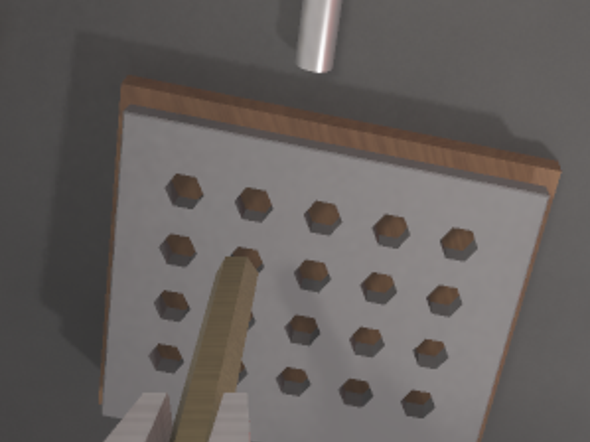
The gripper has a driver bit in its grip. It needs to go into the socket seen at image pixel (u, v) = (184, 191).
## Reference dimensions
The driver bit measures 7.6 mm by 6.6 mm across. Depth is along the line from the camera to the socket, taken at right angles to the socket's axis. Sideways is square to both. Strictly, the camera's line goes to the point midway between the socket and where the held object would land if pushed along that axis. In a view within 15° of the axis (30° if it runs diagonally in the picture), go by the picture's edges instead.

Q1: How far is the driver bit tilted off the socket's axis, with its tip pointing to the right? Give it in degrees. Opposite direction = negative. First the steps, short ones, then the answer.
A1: Tip at [237, 272]
50 mm back along its center line: [199, 431]
If it were straight, that would be at [181, 422]
The difference has a component of 20.4 px to the right
At about 7.48 px/mm, that's 20.4 / 7.48 = 2.7 mm
Its rear end leans asin(2.7 / 50) = 3° that way, so its tip points to the left
Answer: -3
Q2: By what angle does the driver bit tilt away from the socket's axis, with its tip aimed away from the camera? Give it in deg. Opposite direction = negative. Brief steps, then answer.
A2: If it were straight, the driver bit would be seen about 25° from end-on
It's seen about 26° from end-on
Its rear end leans 26 - 25 = 1° further from the camera, so its tip points nearer to the camera
Answer: -1
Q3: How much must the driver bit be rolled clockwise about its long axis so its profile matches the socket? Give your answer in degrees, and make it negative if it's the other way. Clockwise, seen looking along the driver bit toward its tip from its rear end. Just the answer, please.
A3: 11
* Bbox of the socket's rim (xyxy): [165, 173, 203, 209]
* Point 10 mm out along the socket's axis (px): [174, 208]
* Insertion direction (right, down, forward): [0.03, -0.47, 0.88]
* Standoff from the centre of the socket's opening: 32.4 mm
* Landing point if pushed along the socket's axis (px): [260, 210]
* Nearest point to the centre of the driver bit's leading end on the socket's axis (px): [148, 251]
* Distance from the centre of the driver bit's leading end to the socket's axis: 16.3 mm
